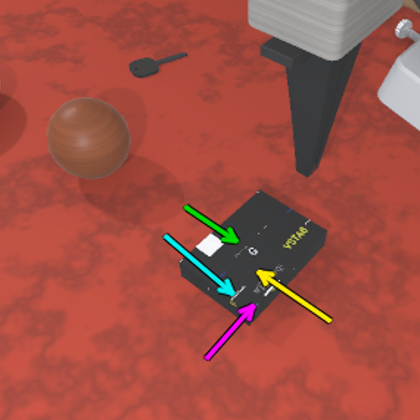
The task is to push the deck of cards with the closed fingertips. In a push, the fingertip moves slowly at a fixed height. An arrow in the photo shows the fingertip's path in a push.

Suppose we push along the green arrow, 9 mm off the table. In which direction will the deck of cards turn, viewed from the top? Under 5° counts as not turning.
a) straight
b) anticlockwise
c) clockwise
a
